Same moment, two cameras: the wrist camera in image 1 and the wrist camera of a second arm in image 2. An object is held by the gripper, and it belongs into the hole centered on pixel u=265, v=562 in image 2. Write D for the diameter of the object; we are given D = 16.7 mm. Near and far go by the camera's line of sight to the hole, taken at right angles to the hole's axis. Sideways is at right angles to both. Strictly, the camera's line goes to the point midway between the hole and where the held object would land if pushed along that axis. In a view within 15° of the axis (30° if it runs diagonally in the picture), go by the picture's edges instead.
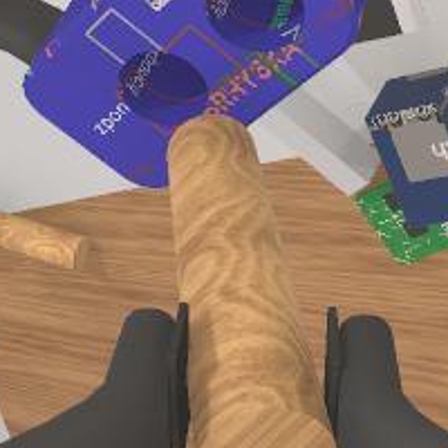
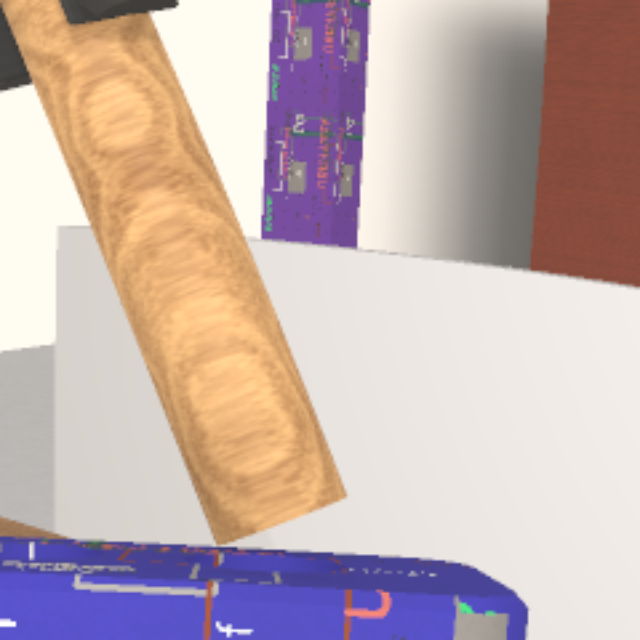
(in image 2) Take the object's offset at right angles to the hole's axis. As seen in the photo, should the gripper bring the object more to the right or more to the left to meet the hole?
It should bring it more to the left.

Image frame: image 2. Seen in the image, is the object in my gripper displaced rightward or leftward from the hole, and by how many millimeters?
Rightward, 2 mm

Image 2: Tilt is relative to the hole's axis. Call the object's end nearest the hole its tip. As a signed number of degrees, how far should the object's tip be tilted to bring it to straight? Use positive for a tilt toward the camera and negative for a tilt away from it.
-2.3°

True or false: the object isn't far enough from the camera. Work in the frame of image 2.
False

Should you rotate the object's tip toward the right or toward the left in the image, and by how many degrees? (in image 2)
Toward the left, 24.2°

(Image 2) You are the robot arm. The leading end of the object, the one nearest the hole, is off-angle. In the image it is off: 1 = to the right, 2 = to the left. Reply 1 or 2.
1

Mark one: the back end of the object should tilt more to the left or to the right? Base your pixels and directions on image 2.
right
